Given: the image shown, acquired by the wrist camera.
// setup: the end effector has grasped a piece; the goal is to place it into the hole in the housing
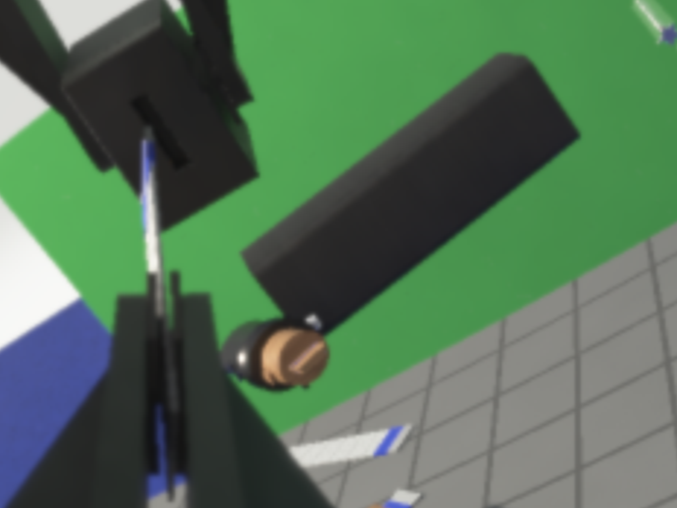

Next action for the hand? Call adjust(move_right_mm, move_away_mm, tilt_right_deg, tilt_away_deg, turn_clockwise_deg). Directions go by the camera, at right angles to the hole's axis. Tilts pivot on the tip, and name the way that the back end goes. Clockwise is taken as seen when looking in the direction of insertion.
adjust(2.0, -0.4, -2, -6, -34)

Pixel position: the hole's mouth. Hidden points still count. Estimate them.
(161, 133)

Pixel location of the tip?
(146, 165)

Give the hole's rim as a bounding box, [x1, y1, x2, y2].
[131, 94, 191, 171]

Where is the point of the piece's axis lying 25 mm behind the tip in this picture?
(155, 265)

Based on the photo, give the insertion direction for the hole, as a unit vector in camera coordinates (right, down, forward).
[-0.04, -0.41, 0.91]

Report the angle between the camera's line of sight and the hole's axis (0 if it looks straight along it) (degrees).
19

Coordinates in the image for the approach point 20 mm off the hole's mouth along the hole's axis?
(162, 185)

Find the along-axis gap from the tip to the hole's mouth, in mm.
11.6

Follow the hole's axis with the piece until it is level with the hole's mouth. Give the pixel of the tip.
(147, 135)
